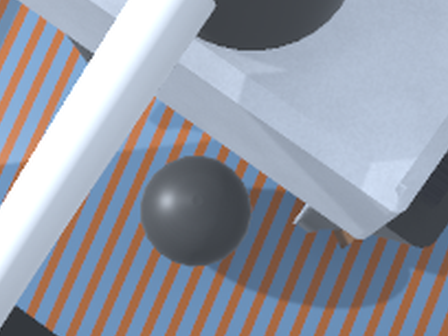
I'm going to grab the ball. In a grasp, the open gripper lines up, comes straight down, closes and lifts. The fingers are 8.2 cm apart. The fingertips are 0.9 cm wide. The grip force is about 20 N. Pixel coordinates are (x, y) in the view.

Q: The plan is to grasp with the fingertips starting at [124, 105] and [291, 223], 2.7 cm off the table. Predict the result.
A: It slips out as the fingers close.
